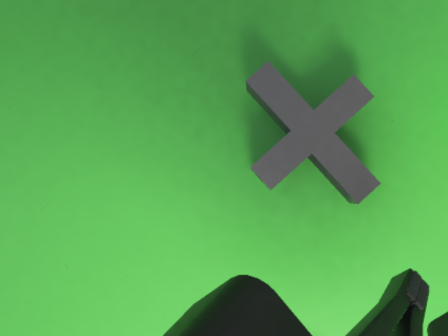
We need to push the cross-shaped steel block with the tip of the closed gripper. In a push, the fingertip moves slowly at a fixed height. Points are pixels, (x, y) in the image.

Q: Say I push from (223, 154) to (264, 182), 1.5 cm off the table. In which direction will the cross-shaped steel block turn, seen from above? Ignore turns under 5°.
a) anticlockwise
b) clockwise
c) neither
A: a
